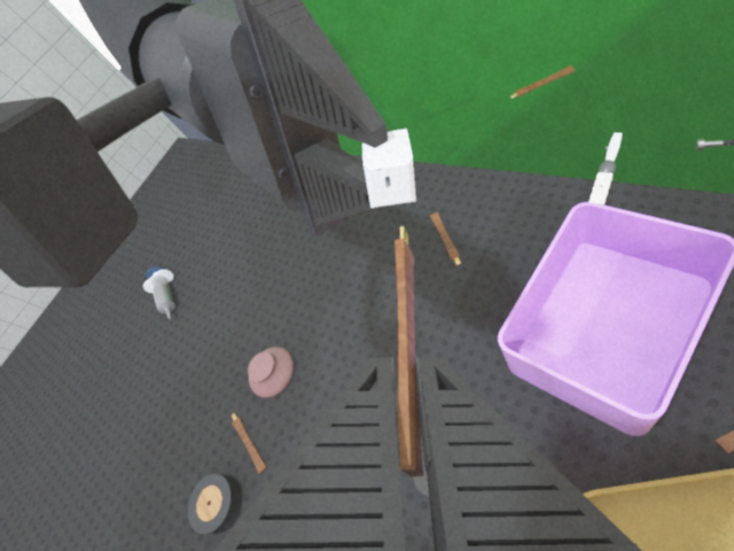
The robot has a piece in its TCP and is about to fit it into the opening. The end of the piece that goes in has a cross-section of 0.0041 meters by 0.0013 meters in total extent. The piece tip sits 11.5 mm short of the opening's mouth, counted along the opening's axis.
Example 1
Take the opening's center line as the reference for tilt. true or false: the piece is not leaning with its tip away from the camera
true
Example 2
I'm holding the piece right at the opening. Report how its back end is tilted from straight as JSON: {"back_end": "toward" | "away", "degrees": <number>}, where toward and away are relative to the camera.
{"back_end": "away", "degrees": 5}
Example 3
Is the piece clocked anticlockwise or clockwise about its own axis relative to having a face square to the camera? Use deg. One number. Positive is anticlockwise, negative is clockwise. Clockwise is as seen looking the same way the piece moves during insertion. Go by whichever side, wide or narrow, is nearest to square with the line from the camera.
+19
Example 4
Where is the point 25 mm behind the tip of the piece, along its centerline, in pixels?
(405, 300)
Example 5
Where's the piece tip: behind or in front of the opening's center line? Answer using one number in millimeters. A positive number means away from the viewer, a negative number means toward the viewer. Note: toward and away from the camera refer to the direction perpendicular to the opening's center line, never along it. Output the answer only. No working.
+9.8
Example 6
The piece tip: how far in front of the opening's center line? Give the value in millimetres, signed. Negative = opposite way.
-9.8
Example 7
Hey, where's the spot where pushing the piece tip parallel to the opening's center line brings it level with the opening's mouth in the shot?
(400, 207)
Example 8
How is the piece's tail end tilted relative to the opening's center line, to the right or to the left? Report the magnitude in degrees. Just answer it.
5° left
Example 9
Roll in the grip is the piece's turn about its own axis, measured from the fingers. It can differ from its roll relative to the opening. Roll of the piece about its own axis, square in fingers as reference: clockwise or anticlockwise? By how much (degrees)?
24° anticlockwise
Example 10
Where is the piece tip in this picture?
(403, 231)
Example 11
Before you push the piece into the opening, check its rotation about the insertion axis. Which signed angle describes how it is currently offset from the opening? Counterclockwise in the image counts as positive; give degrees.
+15°
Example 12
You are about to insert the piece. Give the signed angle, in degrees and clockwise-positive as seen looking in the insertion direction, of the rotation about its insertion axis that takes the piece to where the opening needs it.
+15°
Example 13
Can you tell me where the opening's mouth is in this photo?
(387, 182)
